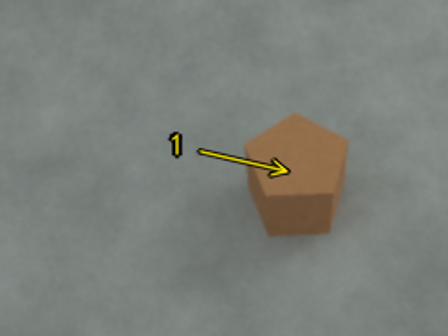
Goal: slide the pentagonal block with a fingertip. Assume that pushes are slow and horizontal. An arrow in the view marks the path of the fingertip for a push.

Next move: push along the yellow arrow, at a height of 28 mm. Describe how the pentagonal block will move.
It slides along with almost no turn.
